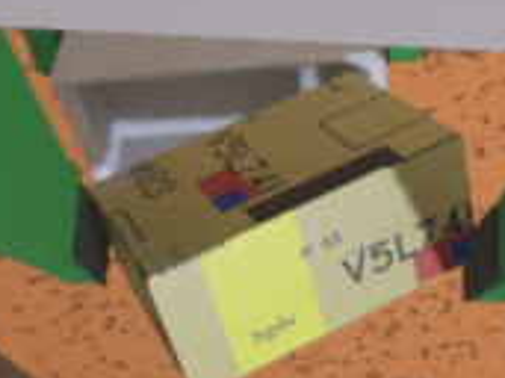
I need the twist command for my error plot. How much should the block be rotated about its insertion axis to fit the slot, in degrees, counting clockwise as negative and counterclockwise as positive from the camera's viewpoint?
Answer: -3°
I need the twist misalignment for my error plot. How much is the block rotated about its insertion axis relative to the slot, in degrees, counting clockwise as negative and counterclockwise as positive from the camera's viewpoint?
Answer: 3°
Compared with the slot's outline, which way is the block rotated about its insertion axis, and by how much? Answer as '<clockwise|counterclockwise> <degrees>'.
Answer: counterclockwise 3
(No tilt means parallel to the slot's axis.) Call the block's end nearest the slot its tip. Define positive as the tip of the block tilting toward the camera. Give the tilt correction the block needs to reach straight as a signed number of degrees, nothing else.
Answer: 24
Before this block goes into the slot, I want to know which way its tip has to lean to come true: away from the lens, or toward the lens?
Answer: Toward the lens
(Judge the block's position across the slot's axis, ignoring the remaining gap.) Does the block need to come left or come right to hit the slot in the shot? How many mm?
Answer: Left, 4.5 mm
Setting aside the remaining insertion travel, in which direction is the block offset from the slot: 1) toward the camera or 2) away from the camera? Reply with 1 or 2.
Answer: 1
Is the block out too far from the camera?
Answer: No
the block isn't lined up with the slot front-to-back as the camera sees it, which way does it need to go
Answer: back, away from the camera
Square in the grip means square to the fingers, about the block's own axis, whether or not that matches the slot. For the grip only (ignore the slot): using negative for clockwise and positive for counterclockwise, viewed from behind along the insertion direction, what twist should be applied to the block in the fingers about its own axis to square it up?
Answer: -17°
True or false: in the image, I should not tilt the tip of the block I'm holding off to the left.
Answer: True
